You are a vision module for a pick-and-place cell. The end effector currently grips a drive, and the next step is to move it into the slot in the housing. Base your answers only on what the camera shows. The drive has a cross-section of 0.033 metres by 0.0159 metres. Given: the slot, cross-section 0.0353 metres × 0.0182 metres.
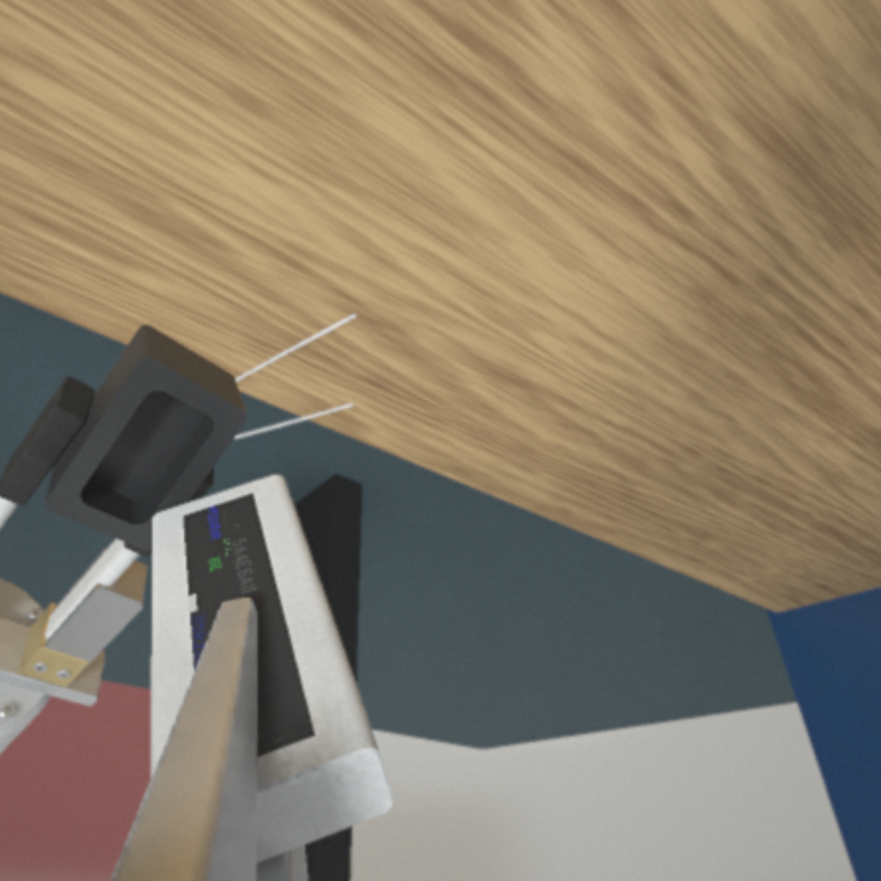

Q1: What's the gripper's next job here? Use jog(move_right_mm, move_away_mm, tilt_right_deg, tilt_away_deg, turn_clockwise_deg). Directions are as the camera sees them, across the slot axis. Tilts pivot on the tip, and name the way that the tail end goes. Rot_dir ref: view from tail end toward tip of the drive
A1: jog(-16.9, -13.8, 1, 1, -39)
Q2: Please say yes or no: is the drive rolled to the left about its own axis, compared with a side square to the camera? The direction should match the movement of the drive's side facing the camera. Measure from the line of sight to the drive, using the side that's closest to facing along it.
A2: Yes
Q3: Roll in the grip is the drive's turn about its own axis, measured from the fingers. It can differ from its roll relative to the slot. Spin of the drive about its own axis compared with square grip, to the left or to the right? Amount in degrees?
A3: 0 degrees
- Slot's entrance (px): (147, 460)
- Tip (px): (226, 518)
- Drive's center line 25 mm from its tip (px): (237, 583)
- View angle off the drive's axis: 34 degrees
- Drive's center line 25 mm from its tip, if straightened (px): (240, 584)
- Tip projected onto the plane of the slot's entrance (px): (222, 498)
